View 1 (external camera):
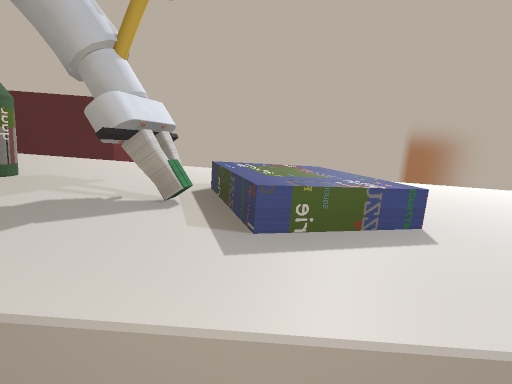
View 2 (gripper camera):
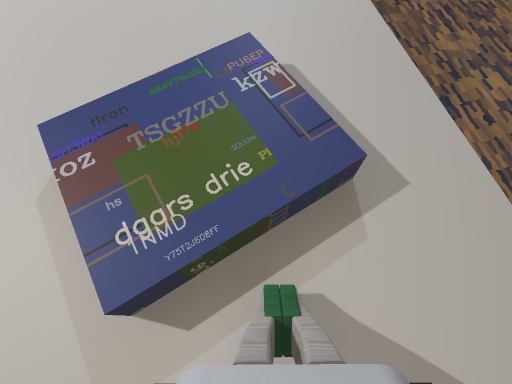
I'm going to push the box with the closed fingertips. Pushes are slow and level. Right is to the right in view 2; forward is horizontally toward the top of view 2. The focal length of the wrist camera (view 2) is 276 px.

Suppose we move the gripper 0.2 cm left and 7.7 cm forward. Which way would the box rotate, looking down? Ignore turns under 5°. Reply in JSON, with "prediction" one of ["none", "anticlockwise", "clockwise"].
{"prediction": "anticlockwise"}

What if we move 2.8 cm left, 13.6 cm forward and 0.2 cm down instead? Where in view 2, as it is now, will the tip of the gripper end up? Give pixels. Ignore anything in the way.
(240, 131)

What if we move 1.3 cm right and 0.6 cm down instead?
(298, 303)
